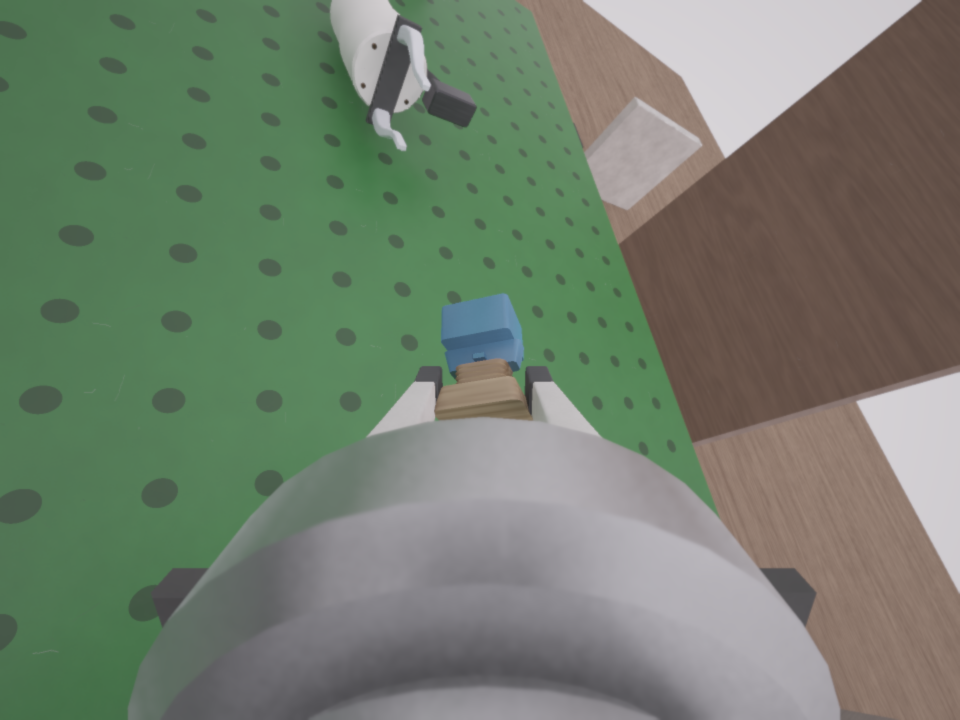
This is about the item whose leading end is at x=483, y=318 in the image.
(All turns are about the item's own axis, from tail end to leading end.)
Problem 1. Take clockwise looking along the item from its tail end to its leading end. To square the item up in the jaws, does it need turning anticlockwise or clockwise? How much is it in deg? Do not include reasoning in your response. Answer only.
17° clockwise
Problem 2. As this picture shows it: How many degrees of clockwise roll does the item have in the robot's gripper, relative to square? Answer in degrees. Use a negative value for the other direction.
-17
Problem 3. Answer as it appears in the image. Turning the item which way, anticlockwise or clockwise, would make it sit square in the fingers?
clockwise
